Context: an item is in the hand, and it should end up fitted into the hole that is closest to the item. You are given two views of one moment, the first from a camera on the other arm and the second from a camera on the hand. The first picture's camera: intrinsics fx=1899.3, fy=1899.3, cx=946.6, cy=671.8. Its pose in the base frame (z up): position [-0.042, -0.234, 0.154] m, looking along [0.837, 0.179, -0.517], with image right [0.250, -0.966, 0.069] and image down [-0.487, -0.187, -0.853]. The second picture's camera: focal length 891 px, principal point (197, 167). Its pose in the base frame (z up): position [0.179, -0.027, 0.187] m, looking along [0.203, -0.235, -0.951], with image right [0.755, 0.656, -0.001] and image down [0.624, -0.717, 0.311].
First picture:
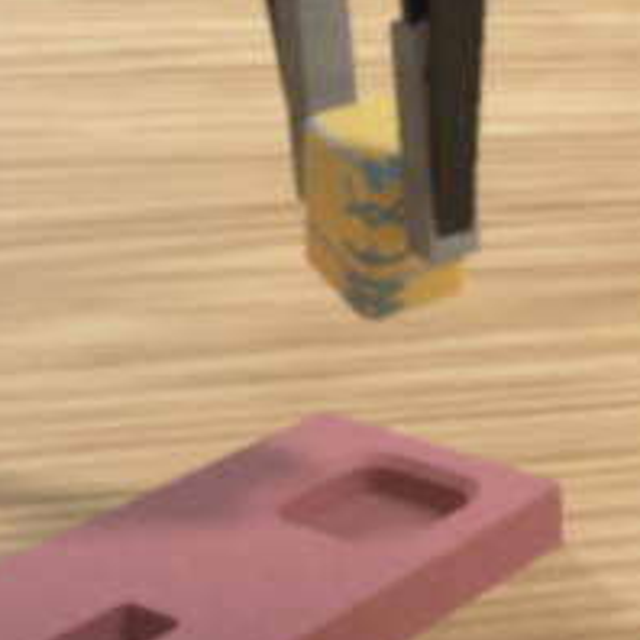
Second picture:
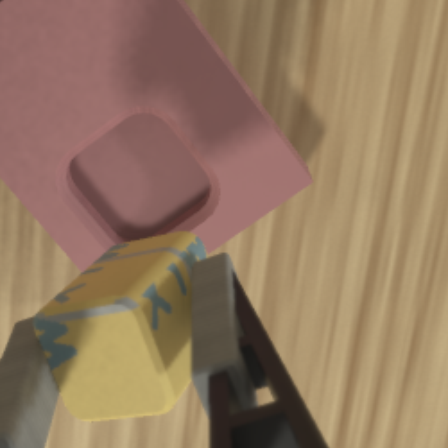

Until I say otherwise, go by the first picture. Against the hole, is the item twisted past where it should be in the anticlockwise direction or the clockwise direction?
clockwise
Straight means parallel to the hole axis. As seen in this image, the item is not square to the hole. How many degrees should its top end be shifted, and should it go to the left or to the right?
5.5 degrees, to the left
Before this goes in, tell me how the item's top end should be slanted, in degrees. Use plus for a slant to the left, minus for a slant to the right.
+5.5°
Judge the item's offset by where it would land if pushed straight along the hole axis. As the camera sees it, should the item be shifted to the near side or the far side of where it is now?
the near side
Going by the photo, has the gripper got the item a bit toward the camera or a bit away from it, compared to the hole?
A bit away from the camera, 8.5 mm.
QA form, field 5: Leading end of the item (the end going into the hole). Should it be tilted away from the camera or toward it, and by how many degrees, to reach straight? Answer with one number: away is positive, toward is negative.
-20.8°
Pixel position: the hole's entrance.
(373, 495)
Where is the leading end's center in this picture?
(385, 273)
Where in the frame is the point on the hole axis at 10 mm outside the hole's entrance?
(368, 439)
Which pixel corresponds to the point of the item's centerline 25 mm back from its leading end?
(391, 142)
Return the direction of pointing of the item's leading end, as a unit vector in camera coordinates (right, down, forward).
[-0.25, 0.62, 0.74]
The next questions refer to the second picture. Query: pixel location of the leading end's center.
(168, 287)
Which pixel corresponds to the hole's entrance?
(138, 186)
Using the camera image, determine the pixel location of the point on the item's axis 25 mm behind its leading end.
(102, 360)
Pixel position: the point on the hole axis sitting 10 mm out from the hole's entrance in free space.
(134, 202)
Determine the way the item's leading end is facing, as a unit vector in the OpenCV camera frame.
[0.37, -0.32, 0.87]
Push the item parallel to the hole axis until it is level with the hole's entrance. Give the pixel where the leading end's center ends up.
(174, 215)
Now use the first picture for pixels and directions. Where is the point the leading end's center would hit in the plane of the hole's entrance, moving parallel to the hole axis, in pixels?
(403, 471)
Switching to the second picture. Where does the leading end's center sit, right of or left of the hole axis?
right
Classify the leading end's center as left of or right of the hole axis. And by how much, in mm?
right, 8.2 mm
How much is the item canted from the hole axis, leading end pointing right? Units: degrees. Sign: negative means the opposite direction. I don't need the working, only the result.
20.9
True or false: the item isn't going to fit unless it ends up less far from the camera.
True
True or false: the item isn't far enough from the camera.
False
